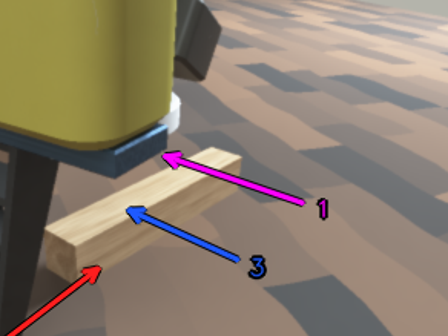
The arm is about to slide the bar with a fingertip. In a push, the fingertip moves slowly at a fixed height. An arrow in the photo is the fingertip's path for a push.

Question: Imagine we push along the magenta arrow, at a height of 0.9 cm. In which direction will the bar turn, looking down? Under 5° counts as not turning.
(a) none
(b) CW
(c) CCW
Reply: c
